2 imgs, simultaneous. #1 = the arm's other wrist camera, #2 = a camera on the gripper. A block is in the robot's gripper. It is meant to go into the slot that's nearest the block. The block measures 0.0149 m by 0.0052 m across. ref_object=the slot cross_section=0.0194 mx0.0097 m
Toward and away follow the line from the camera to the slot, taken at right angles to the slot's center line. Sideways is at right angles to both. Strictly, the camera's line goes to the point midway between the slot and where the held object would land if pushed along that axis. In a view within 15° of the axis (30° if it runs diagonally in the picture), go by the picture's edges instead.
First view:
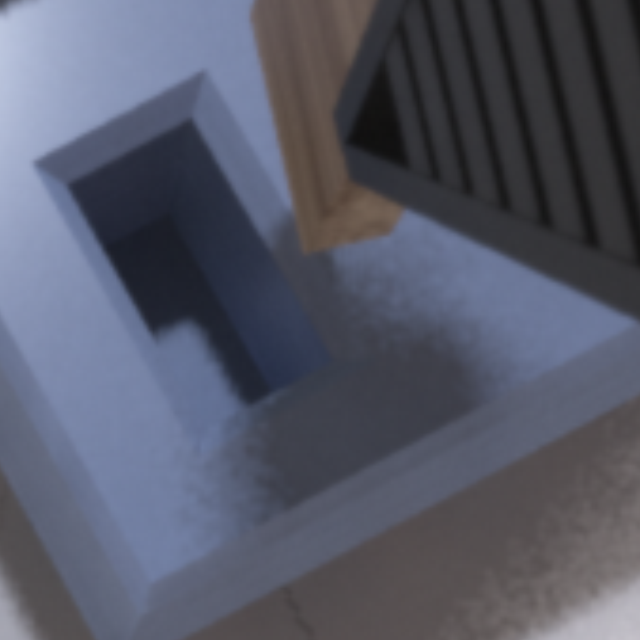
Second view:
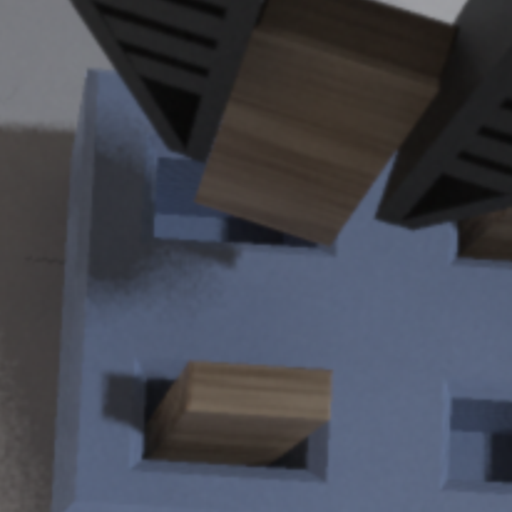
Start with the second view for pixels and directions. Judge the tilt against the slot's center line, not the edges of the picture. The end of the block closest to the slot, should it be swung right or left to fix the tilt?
It should be swung left.

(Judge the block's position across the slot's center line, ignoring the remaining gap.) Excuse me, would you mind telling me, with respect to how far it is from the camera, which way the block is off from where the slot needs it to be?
Too near the camera

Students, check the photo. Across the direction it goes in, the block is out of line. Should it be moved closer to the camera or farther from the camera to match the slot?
Farther

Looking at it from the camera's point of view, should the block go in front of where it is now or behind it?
behind

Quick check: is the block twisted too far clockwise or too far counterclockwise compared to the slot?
clockwise
